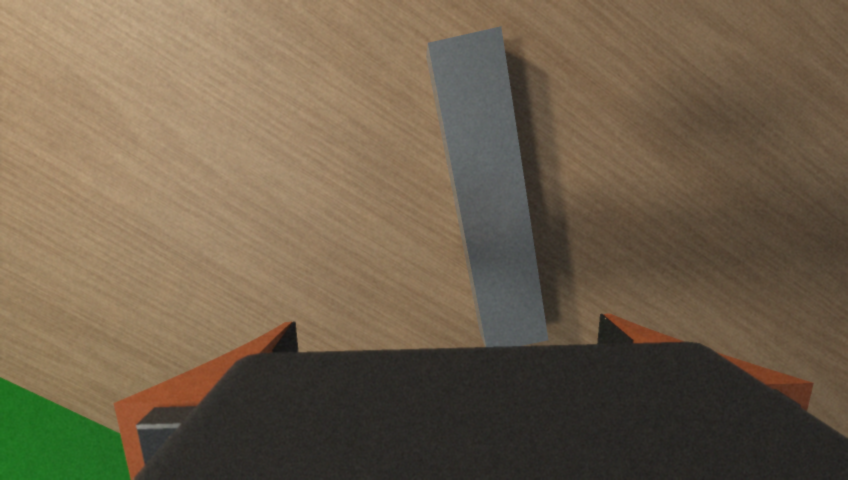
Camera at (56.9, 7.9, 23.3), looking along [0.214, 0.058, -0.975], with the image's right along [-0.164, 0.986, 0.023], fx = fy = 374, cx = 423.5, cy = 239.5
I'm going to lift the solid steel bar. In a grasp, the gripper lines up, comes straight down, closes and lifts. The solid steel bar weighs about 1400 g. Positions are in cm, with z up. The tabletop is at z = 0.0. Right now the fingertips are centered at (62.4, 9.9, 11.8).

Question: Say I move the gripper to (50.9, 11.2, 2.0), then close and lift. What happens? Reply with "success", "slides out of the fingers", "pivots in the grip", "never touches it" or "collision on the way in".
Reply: pivots in the grip

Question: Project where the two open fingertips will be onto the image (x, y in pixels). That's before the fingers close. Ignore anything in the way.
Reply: (399, 52) and (590, 50)
